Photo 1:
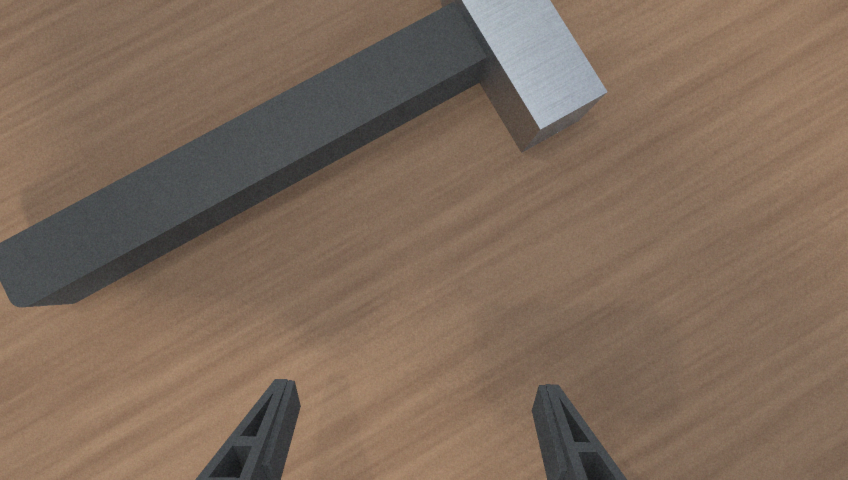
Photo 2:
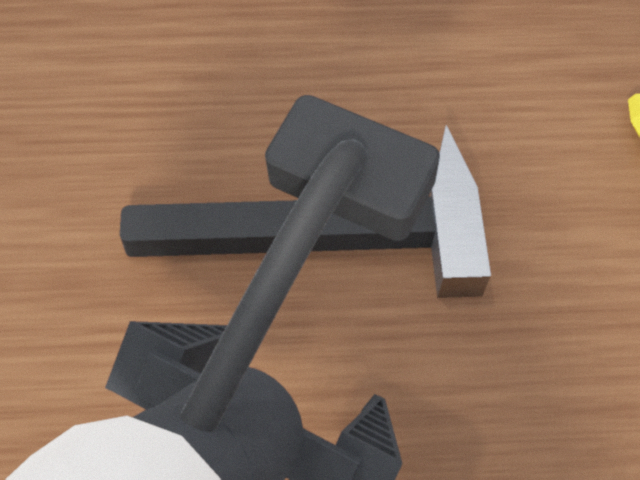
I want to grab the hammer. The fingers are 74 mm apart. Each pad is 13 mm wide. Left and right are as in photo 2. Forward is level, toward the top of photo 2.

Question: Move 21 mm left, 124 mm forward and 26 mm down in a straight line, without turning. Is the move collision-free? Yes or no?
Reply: No
